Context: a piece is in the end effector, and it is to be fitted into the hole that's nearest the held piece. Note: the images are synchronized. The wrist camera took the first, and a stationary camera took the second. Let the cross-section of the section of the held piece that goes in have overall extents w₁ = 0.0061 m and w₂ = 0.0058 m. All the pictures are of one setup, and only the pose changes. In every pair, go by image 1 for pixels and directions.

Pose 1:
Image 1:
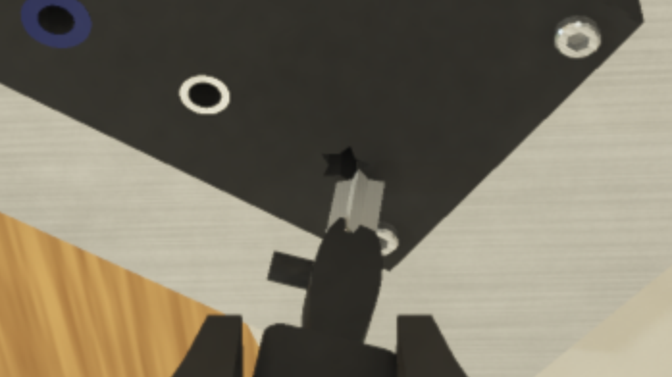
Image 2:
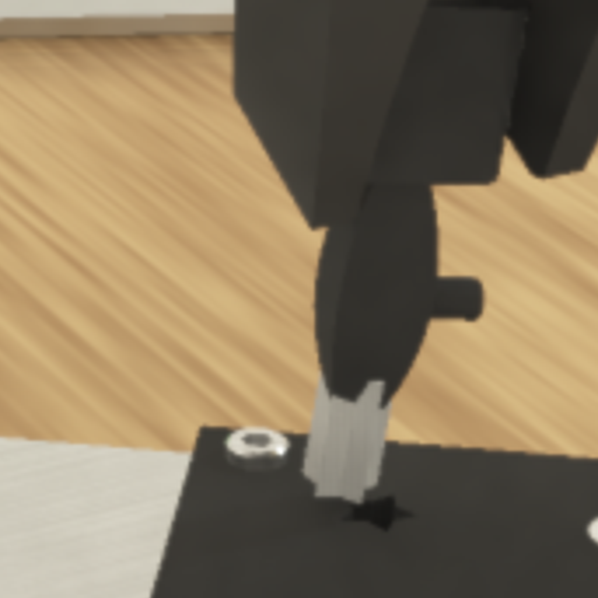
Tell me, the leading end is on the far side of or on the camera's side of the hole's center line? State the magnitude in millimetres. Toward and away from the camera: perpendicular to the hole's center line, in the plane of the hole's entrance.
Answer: 2.1 mm to the far side
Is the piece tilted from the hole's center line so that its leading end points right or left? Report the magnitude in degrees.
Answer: 4.8° right
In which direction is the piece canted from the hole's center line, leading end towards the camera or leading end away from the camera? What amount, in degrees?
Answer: 4.7° away
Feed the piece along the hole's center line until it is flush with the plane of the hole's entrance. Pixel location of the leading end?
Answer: [362, 178]
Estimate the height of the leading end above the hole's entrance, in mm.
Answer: 1.8

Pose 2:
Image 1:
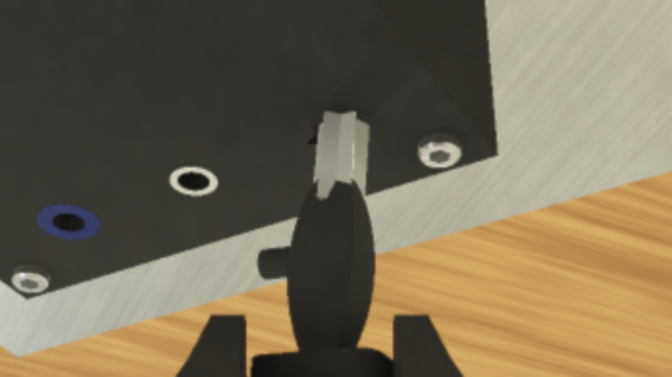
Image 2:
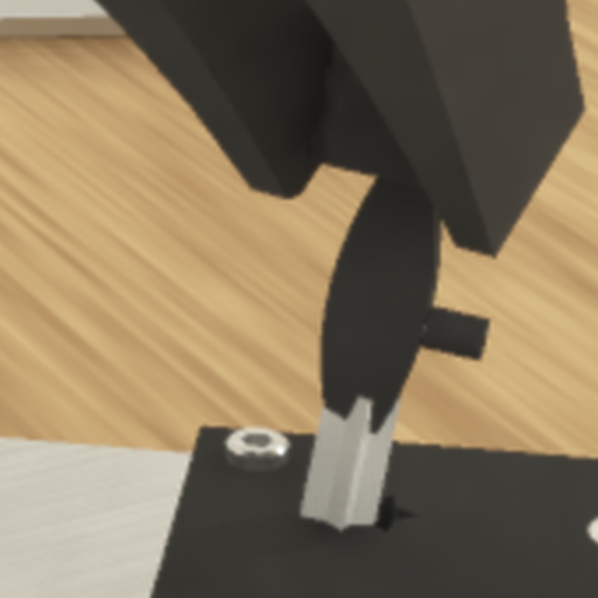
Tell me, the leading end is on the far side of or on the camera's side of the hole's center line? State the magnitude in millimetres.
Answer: 3.9 mm to the camera's side
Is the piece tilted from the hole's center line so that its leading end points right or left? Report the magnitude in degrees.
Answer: 2.9° right
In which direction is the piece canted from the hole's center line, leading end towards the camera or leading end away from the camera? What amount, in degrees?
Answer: 10.9° towards
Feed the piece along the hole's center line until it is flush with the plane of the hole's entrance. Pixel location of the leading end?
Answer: [343, 116]
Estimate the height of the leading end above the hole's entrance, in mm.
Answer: 0.7
